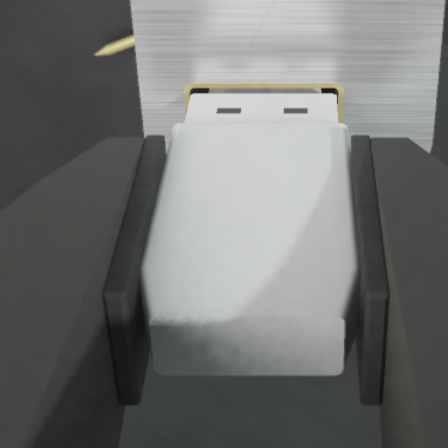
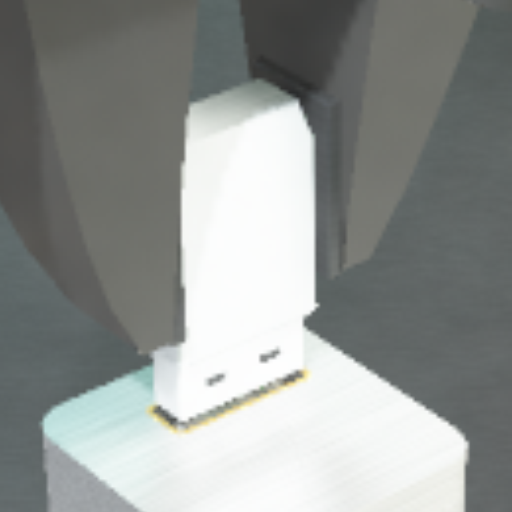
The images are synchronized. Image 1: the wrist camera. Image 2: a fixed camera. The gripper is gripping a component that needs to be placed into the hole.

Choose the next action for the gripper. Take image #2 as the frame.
It's lined up and straight, so guide it straight in.
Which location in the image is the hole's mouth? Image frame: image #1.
(264, 107)
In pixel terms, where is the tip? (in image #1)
(263, 111)
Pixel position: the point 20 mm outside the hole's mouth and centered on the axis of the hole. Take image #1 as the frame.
(258, 193)
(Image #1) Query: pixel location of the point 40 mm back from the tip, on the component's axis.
(249, 322)
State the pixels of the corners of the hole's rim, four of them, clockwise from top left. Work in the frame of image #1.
(189, 87), (338, 87), (337, 127), (192, 127)
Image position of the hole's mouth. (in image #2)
(229, 392)
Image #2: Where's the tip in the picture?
(230, 384)
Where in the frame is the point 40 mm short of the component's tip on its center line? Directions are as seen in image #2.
(220, 133)
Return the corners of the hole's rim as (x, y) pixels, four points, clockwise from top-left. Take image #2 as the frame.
(149, 409), (276, 353), (307, 375), (180, 432)
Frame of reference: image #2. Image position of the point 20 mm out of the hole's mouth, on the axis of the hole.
(225, 271)
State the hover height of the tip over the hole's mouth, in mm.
1.5 mm
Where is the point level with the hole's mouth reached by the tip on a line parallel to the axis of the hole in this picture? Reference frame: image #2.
(230, 393)
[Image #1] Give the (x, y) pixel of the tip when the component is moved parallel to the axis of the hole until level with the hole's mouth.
(264, 106)
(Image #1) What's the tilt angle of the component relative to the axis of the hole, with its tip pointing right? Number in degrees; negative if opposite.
0
